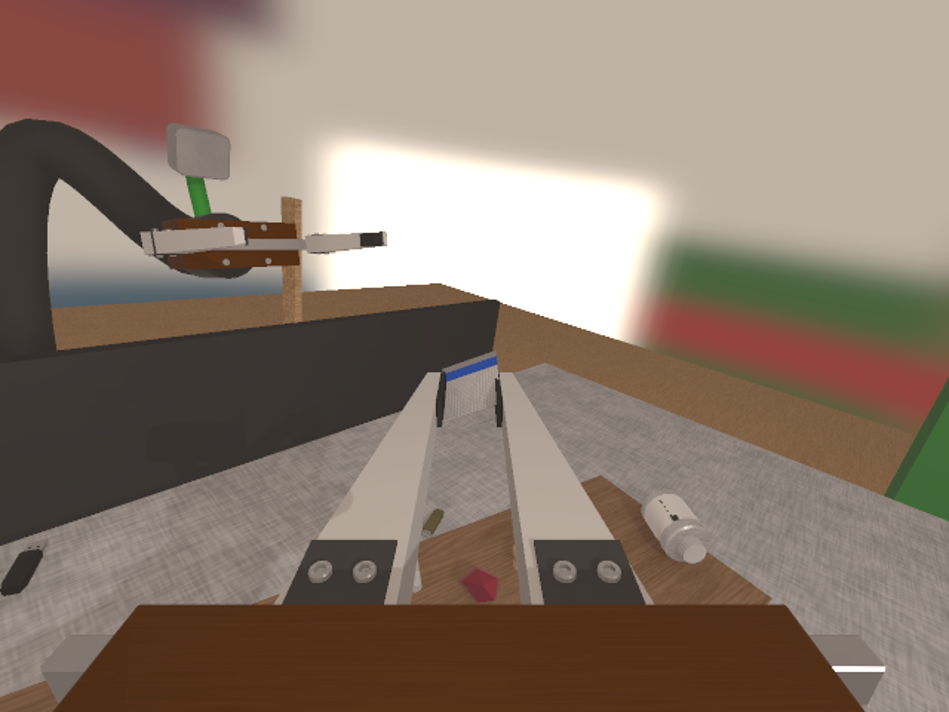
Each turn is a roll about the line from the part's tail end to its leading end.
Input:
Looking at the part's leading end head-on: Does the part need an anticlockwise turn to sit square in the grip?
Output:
Yes
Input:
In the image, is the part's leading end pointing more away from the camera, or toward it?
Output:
Away
